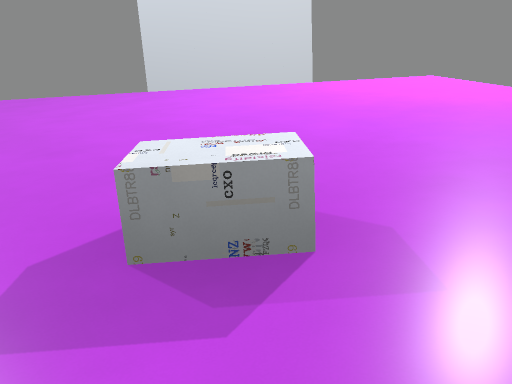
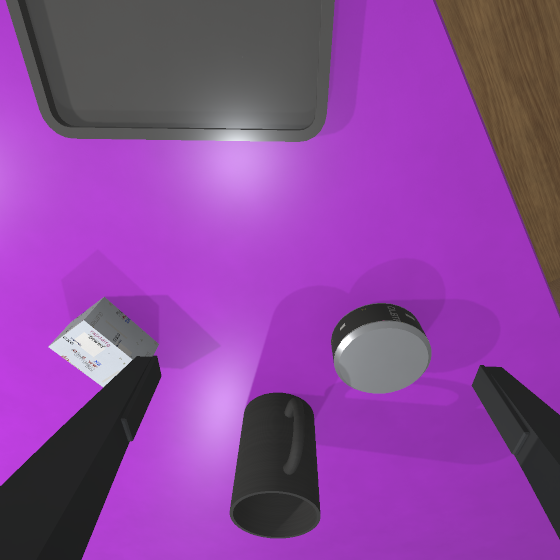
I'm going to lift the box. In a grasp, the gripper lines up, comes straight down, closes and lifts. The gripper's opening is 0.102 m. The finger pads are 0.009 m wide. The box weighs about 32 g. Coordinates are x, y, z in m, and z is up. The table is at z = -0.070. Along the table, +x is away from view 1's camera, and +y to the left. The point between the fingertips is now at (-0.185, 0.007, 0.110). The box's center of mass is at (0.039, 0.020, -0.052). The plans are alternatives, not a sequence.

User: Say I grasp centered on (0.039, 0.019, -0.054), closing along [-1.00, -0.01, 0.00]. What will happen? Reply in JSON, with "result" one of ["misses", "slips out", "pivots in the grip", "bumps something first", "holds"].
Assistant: {"result": "holds"}

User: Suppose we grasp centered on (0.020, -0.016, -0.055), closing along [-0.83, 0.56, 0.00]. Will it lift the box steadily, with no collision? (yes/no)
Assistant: no

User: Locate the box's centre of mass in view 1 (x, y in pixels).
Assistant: (219, 191)

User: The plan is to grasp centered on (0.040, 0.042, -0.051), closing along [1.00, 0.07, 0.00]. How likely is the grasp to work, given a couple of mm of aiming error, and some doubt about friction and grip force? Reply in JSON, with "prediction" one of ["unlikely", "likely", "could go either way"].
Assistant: {"prediction": "likely"}

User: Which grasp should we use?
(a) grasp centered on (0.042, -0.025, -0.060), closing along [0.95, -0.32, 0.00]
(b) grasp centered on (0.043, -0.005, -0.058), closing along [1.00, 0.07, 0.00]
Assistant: (b)

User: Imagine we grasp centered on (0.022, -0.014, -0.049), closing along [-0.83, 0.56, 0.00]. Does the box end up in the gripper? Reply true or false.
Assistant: false
